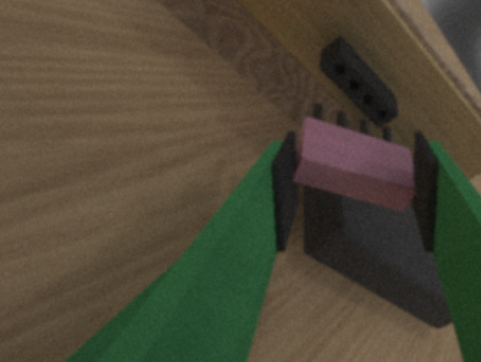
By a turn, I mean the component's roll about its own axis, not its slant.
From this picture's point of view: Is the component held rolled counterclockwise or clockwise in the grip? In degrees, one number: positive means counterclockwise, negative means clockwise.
-22.3
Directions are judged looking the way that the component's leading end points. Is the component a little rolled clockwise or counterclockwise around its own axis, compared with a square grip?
clockwise
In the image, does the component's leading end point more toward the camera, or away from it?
away
